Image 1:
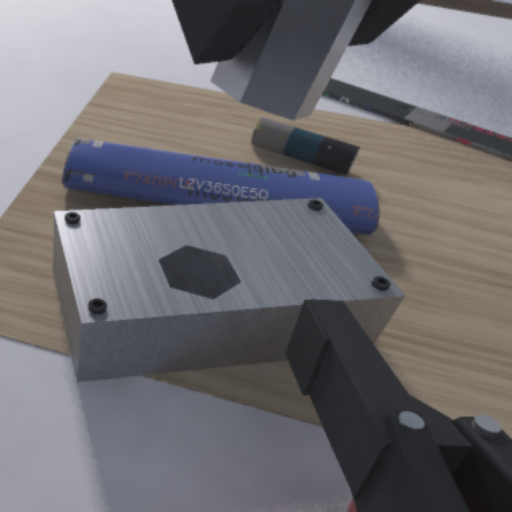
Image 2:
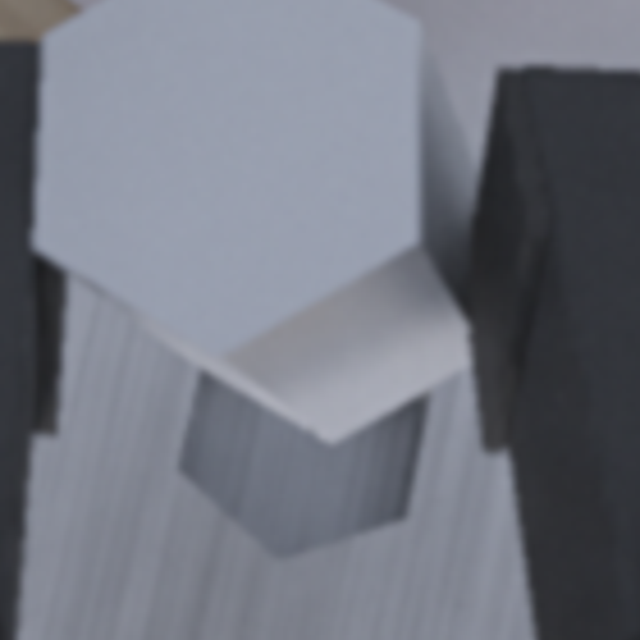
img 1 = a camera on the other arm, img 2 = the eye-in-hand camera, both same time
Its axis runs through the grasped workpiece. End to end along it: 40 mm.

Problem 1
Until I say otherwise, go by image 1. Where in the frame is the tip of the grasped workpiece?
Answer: (260, 98)
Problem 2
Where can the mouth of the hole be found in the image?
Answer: (199, 270)
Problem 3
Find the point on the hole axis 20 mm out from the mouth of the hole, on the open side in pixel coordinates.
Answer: (213, 217)
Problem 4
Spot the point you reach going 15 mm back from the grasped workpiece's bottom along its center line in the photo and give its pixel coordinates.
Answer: (292, 30)
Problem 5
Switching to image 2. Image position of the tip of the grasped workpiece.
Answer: (335, 272)
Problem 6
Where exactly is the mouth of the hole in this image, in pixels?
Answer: (306, 429)
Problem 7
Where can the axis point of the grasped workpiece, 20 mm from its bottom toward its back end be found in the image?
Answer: (288, 212)
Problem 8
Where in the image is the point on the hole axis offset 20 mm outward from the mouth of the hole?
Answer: (320, 395)
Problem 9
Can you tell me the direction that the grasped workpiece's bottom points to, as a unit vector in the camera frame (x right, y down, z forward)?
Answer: [0.24, 0.23, 0.94]
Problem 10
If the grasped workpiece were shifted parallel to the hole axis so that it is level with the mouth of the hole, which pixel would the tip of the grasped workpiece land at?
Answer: (292, 395)
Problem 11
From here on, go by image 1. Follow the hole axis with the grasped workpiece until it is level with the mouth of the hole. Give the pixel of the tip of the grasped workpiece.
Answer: (208, 276)
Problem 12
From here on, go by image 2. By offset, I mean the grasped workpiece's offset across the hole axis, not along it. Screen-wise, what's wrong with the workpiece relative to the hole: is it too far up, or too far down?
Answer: It's too far up on the screen.
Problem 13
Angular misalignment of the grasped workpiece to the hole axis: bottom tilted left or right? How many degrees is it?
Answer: 13° right
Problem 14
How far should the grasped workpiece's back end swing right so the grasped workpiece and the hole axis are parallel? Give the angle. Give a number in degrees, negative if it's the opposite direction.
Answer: 13
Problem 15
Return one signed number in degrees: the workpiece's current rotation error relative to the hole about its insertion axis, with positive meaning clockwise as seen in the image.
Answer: -10
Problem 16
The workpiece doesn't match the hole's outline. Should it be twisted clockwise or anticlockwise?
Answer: clockwise
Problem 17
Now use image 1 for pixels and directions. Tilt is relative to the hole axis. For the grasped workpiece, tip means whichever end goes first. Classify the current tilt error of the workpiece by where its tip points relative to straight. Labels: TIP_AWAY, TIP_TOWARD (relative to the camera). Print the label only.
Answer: TIP_TOWARD
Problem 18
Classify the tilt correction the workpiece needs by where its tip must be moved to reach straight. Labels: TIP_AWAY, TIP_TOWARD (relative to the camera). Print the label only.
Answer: TIP_AWAY
